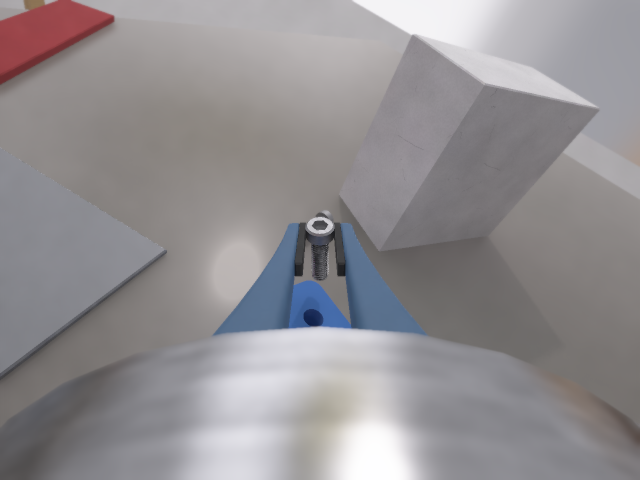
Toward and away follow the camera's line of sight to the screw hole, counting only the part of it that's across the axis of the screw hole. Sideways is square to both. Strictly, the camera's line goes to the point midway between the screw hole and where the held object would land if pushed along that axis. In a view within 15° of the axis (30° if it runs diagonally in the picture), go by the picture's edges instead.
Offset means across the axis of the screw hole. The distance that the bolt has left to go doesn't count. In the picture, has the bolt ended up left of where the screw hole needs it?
Yes
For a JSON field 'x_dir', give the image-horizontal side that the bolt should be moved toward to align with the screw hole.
right
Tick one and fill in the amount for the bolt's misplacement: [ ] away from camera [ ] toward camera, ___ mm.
Away from camera, 12.1 mm
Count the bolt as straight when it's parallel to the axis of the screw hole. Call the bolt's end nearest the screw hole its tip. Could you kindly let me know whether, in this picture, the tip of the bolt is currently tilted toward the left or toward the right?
The tip is tilted toward the right.
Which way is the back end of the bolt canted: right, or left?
It's canted left.
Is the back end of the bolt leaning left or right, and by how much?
Left, 18°
